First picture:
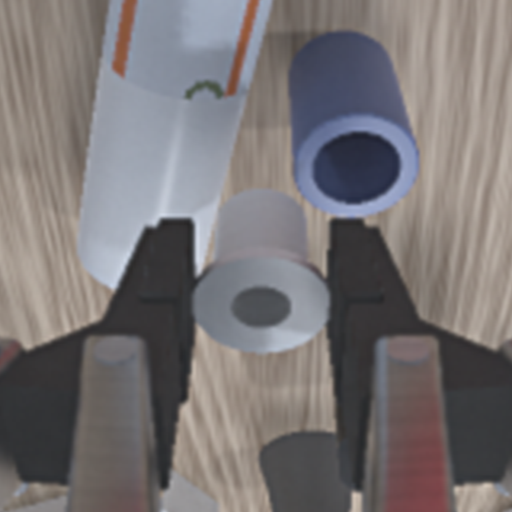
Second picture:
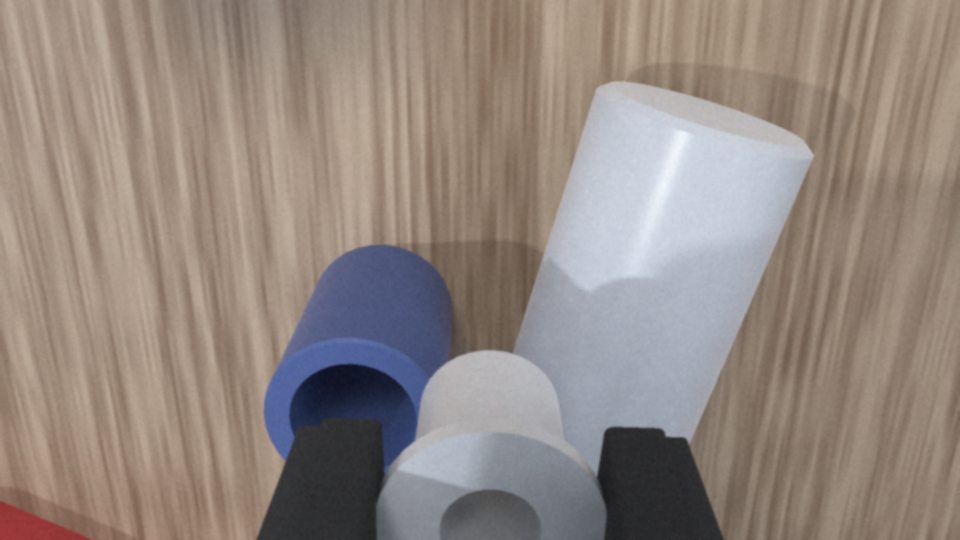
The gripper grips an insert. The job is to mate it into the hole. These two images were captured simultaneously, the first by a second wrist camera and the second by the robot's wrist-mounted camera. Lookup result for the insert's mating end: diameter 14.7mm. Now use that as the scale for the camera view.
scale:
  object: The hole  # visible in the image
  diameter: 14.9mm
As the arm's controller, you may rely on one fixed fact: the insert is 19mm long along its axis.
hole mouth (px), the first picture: x=356, y=168
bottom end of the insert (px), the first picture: x=261, y=224
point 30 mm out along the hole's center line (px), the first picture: x=377, y=298
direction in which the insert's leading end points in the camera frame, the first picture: [0.00, -0.50, 0.87]
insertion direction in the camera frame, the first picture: [0.00, -0.50, 0.87]
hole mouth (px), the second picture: x=353, y=419
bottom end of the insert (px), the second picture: x=489, y=412
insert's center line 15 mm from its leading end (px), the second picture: x=490, y=503
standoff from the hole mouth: 7 mm
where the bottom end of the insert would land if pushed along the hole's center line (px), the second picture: x=489, y=379
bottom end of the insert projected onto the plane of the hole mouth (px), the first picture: x=261, y=198

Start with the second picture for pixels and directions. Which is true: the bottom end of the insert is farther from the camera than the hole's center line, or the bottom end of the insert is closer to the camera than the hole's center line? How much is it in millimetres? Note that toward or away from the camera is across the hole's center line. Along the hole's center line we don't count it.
closer, 8 mm

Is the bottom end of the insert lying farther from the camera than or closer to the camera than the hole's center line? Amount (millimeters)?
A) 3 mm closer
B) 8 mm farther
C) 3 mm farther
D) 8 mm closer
D

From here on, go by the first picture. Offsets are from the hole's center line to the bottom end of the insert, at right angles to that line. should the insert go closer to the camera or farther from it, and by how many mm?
closer to the camera, 4 mm

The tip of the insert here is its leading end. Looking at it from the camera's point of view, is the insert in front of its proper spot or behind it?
behind
